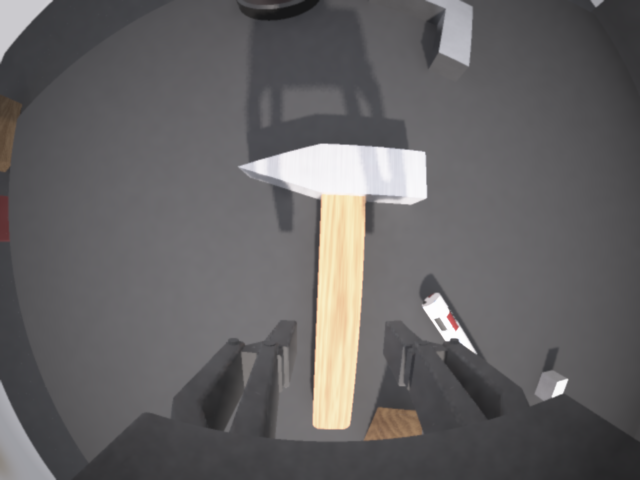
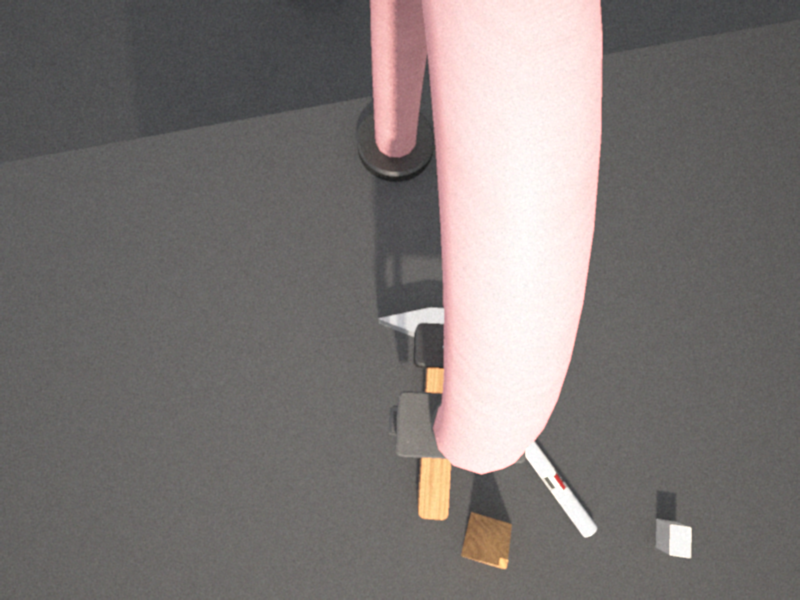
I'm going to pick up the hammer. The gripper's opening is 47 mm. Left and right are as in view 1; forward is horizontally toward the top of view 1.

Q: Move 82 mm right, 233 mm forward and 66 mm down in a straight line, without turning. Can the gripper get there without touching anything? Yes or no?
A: No
